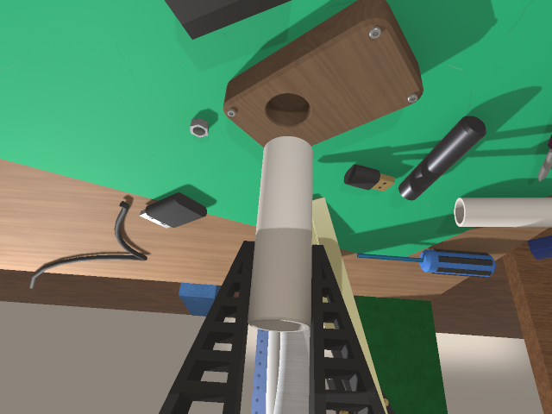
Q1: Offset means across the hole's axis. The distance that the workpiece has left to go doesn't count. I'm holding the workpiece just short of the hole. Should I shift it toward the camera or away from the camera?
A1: I should shift it away from the camera.
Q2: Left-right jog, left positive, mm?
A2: 1.0 mm
